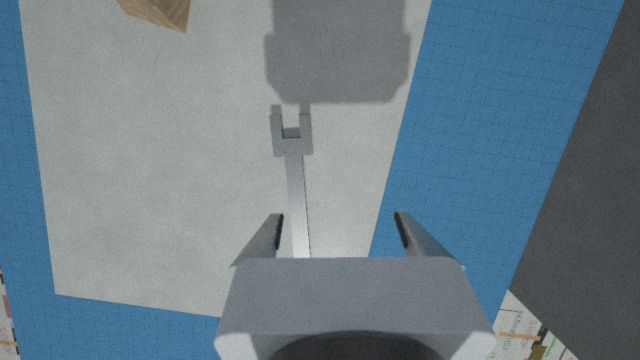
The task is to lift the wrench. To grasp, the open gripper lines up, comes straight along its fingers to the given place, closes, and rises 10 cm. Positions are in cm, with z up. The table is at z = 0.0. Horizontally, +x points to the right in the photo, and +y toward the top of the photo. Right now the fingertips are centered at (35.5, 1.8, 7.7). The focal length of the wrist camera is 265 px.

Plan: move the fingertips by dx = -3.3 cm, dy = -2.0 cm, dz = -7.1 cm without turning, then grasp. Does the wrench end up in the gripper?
Yes.

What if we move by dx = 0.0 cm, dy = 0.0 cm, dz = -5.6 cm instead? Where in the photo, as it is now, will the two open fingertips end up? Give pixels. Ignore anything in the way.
(293, 187) and (376, 186)

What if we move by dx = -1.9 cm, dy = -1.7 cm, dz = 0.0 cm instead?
(254, 240) and (361, 239)

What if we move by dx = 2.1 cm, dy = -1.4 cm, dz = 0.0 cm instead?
(317, 235) and (425, 235)

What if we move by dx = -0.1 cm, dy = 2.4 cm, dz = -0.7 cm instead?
(281, 174) and (391, 172)

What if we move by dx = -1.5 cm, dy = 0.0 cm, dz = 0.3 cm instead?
(258, 217) and (370, 216)

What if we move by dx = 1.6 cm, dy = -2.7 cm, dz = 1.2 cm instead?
(309, 265) and (423, 264)

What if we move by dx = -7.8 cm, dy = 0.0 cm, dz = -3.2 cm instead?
(183, 197) and (275, 196)

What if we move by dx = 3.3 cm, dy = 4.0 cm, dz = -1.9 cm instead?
(336, 145) and (442, 144)
